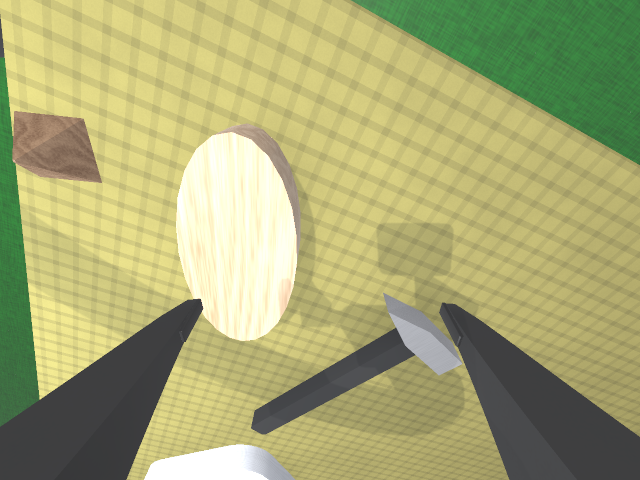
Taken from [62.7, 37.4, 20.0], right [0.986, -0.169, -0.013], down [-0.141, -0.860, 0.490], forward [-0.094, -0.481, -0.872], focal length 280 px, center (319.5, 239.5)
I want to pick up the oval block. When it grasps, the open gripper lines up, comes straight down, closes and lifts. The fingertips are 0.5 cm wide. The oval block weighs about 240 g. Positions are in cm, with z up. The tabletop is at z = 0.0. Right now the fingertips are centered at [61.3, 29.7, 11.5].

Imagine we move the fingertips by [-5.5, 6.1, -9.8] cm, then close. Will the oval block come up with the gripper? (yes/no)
no

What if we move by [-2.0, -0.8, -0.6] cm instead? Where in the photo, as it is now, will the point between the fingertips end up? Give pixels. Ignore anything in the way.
[279, 315]

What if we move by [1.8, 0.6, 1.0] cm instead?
[366, 305]

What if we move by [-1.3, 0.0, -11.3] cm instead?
[305, 204]

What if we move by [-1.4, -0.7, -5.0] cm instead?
[300, 256]

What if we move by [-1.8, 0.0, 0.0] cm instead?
[278, 310]

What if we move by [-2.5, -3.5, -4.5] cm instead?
[291, 302]

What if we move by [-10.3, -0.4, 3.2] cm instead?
[29, 415]

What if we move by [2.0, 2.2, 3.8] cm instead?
[384, 336]
